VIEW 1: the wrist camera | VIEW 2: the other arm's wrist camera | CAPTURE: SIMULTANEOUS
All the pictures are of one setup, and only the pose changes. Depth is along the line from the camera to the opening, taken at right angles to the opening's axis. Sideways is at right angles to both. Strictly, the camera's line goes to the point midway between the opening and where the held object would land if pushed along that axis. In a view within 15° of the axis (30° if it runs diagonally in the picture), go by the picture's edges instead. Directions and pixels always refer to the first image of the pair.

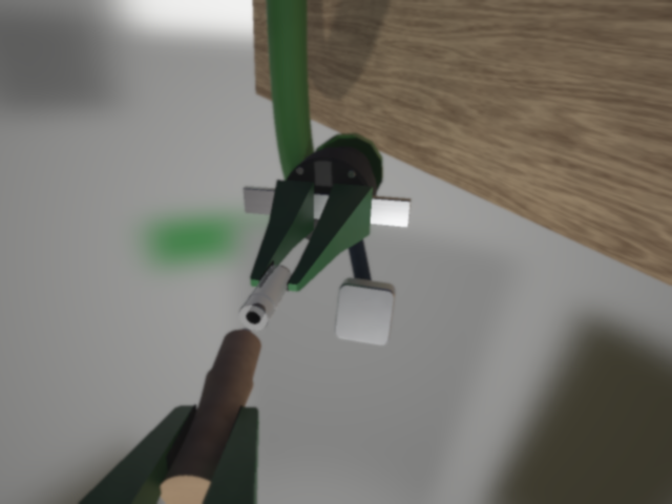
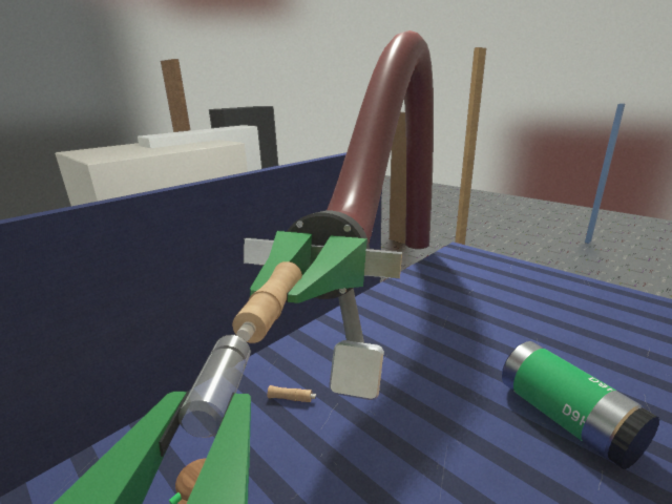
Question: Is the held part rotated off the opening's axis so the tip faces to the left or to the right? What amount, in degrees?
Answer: left, 9°
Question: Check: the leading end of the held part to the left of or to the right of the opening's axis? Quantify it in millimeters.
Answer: right, 0.8 mm
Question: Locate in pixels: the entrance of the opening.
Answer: (253, 317)
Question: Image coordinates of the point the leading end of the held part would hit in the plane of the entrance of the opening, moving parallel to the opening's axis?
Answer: (256, 317)
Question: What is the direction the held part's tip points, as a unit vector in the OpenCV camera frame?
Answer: [0.01, -0.47, 0.88]

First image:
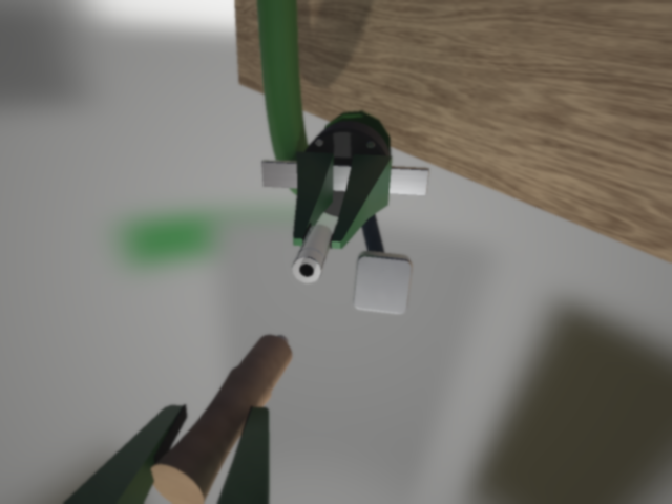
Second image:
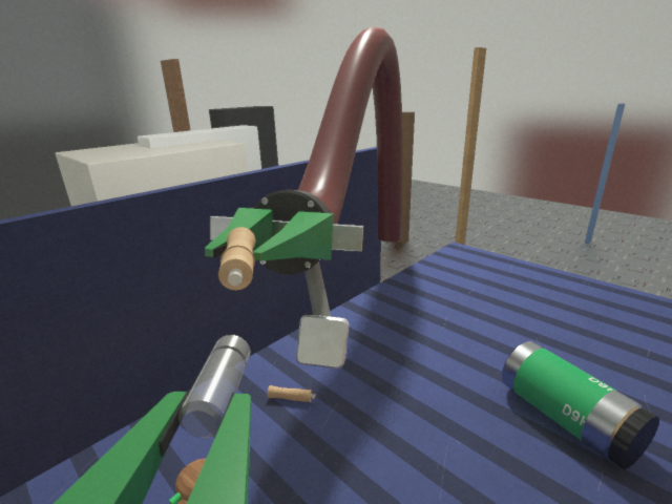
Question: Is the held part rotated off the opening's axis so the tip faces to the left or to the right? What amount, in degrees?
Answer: right, 11°
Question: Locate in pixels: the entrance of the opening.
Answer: (306, 270)
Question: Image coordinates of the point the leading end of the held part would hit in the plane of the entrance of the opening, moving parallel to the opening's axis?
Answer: (296, 302)
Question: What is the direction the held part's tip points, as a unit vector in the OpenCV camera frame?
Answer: [0.31, -0.40, 0.86]
